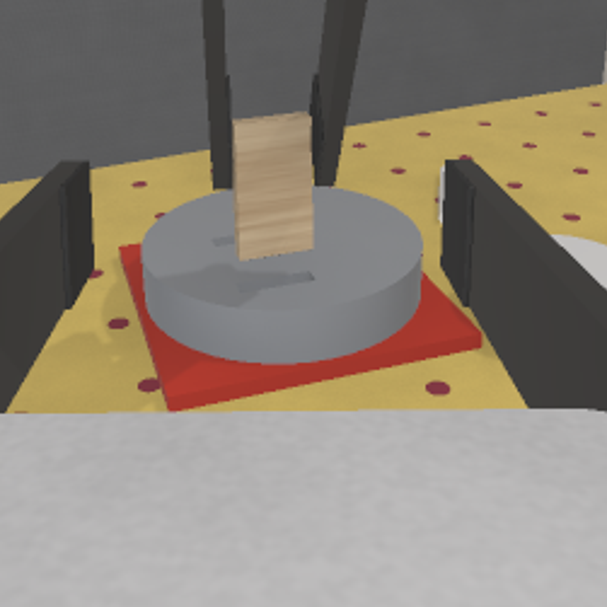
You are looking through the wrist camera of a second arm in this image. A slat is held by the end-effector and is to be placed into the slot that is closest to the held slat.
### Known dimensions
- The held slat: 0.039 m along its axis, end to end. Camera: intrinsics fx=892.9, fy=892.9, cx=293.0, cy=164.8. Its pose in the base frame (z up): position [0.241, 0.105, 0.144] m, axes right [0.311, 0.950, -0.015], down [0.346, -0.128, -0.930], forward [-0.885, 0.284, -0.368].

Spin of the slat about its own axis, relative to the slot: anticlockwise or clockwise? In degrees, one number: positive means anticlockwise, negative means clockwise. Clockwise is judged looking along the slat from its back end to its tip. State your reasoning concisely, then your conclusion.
Across its tip, its midline runs from [237, 257] to [310, 246]
Matched to the slot, that would run from [237, 257] to [310, 246]
So it's rolled about 0°
=> 0

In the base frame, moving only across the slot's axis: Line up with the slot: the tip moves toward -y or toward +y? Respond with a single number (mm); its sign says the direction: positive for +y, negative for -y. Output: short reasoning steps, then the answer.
Move to the right ≈ 0.1 mm, along [0.28, 0.96, 0.00]
Move further from the camera ≈ 0.2 mm, along [-0.96, 0.28, 0.00]
y: 0.1 × 0.96 + 0.2 × 0.28 = 0.2 mm
=> 0.2

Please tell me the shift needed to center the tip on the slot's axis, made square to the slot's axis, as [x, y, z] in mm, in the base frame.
[-0.1, 0.2, 0.0]

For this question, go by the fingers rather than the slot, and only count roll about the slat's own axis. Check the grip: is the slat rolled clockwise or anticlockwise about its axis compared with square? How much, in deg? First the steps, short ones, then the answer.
Across its tip, its midline runs from [237, 257] to [310, 246]
Square in the fingers, that would run from [236, 253] to [312, 249]
So it's rolled about 13° anticlockwise
=> Anticlockwise, 13°

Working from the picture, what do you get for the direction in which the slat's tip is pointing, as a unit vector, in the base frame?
[0.00, 0.00, -1.00]

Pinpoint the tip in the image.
[274, 251]

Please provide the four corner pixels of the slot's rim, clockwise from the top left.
[235, 283], [309, 271], [315, 280], [240, 293]

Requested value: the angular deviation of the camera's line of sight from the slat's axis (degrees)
63°

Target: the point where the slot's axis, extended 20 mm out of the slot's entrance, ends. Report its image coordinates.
[274, 216]

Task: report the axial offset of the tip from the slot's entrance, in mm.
9.5 mm

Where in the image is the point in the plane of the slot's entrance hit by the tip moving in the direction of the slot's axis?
[275, 282]

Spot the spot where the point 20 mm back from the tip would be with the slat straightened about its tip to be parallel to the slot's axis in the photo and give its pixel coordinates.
[272, 184]

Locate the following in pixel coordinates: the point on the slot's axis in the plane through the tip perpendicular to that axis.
[274, 251]
